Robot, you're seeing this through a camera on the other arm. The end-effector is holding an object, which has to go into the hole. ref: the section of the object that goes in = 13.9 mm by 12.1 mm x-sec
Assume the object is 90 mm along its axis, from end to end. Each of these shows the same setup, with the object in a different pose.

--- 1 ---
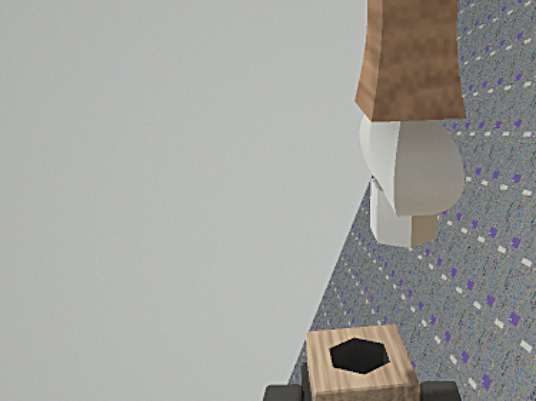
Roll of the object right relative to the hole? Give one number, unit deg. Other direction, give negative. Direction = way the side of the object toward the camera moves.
0.0

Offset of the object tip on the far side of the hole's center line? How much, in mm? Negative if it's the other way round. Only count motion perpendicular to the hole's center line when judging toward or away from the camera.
3

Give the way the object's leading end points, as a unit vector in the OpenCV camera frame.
[0.01, 0.91, 0.41]

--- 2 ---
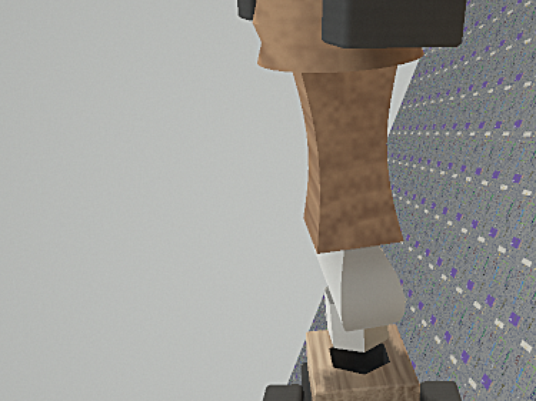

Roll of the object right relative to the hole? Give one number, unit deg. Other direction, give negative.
3.4

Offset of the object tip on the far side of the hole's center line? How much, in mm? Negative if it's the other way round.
3

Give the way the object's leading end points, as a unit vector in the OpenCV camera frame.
[0.06, 0.91, 0.42]

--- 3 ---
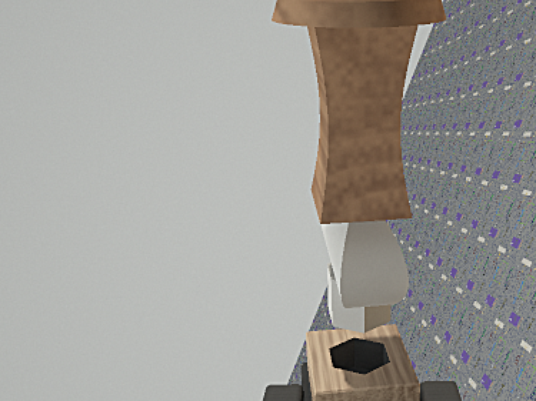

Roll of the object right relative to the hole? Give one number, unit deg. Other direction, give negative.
0.0

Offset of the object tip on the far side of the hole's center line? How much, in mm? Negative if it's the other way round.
0

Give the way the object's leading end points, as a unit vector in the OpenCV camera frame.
[0.01, 0.91, 0.41]

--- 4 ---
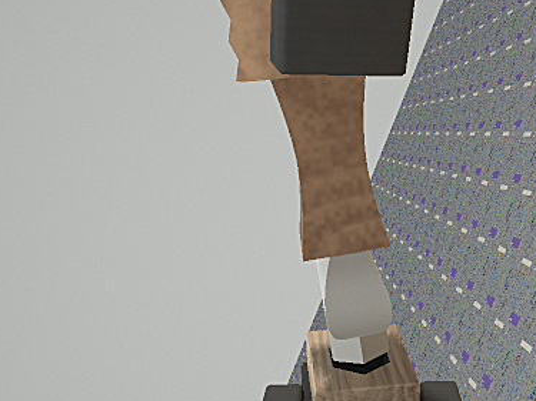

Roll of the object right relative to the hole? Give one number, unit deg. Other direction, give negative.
-1.4

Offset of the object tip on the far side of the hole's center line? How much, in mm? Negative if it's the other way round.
0

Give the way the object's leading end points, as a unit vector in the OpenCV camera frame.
[0.15, 0.93, 0.33]

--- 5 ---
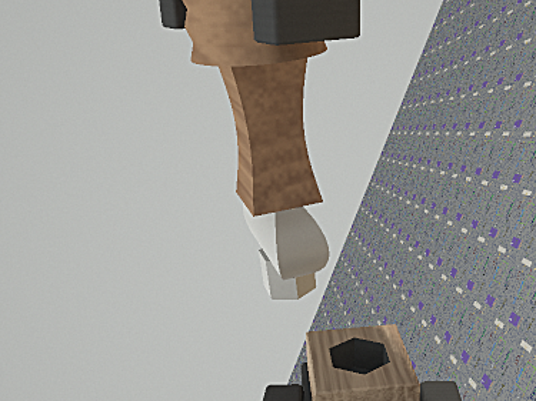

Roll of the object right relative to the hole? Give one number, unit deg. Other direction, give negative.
13.2

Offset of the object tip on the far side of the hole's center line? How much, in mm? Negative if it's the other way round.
30

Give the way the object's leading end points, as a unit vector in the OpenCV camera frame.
[0.08, 0.90, 0.42]

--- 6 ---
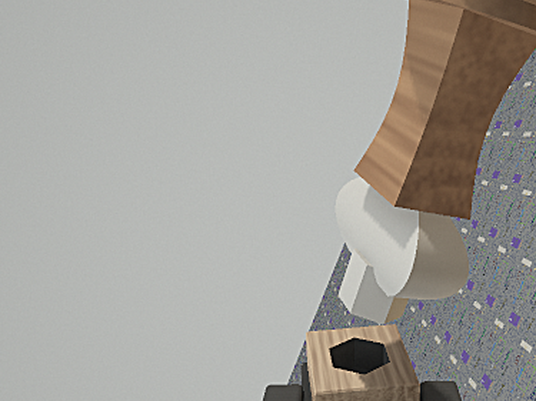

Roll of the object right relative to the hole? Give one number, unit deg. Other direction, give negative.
13.9

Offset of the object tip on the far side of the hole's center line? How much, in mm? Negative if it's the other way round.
-1

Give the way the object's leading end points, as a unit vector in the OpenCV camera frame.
[-0.29, 0.89, 0.34]

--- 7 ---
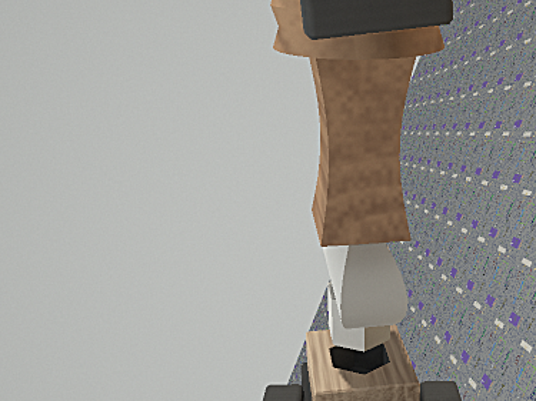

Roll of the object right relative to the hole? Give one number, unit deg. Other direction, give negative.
0.0

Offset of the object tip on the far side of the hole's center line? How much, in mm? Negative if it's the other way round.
0

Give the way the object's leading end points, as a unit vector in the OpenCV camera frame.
[0.01, 0.91, 0.41]
